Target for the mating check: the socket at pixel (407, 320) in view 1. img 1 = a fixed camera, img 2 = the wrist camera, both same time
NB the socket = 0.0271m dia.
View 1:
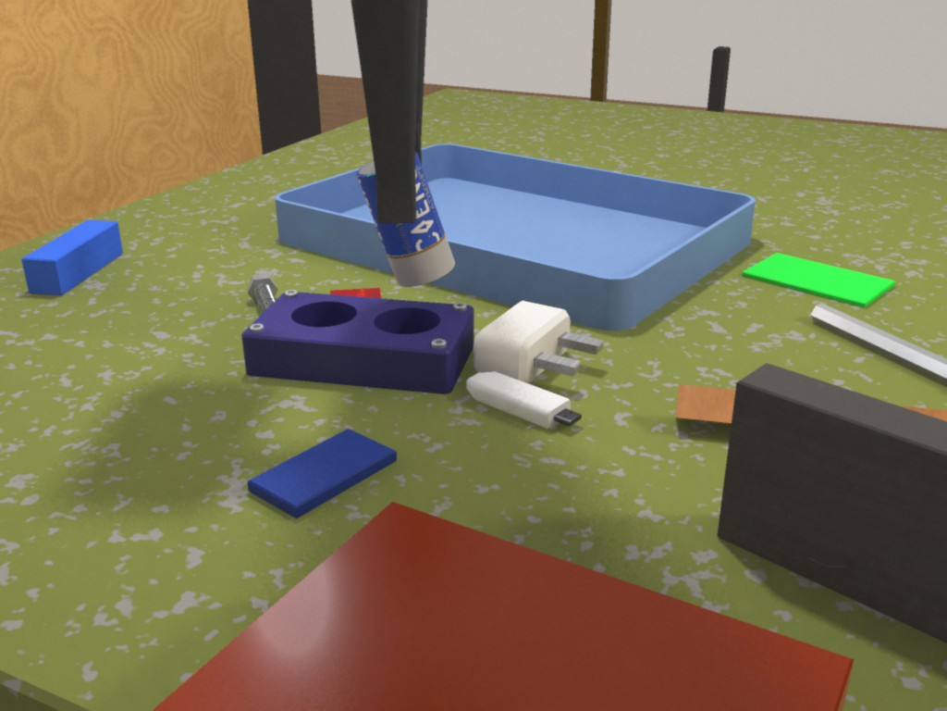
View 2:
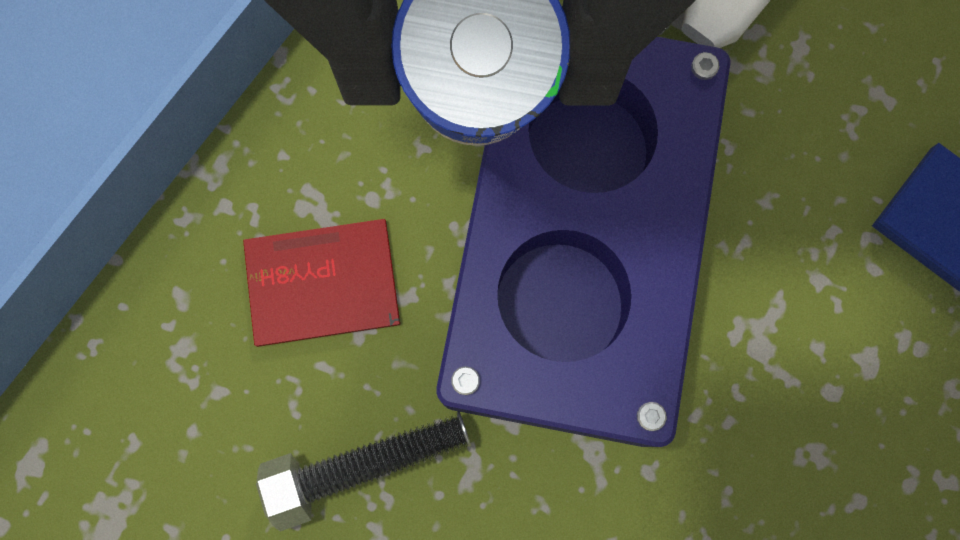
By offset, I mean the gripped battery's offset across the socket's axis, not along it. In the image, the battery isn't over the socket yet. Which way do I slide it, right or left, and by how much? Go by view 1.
Left, 8.5 mm
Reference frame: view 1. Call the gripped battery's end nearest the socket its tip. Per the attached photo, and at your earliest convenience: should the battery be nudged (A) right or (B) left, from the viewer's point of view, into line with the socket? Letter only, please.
B
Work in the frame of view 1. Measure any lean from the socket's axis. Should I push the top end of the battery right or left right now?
Right
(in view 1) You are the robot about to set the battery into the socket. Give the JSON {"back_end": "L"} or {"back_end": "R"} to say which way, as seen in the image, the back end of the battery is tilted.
{"back_end": "L"}
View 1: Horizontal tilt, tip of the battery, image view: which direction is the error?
Right
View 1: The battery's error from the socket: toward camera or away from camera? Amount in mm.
Away from camera, 23.9 mm.
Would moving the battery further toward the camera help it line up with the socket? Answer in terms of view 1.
Yes
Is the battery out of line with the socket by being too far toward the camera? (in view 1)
No
